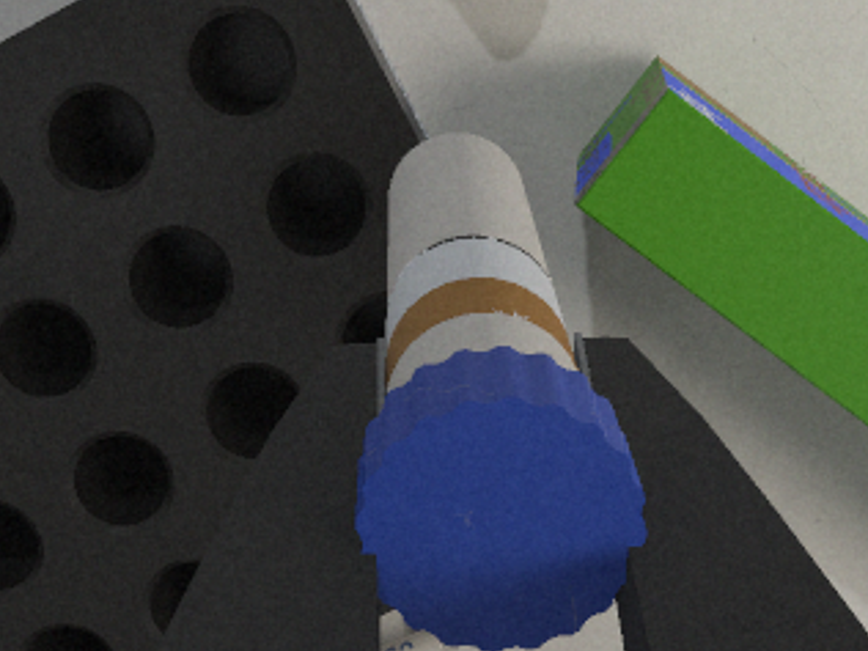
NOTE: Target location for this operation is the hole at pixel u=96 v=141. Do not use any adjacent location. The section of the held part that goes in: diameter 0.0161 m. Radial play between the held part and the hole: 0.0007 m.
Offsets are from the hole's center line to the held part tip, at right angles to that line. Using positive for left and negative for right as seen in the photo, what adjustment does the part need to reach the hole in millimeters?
+58.5 mm
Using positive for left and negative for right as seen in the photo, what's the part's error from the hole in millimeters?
-58.5 mm
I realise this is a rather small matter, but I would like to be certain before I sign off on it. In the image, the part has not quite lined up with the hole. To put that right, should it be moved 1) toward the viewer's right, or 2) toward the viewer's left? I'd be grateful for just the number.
2
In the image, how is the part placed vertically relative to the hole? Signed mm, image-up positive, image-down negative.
+1.7 mm
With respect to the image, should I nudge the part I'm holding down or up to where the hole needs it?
down
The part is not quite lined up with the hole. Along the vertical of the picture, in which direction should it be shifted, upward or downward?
Downward
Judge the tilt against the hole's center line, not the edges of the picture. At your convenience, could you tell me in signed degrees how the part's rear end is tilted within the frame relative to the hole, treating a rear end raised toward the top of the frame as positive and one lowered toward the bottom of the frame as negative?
-8°
